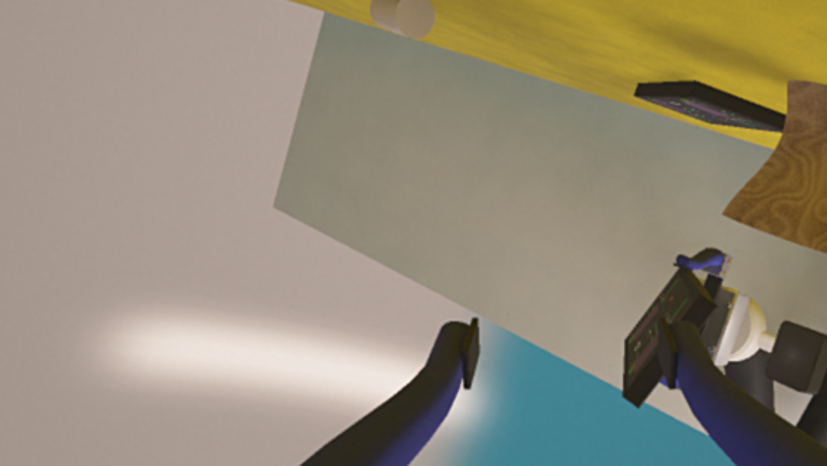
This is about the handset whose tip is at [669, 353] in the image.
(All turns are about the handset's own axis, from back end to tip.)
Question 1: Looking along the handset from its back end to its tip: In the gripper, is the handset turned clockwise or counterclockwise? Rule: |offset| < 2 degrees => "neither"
Counterclockwise

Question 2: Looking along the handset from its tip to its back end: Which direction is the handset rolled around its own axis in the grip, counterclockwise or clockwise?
Clockwise

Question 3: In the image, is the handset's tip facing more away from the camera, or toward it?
Toward
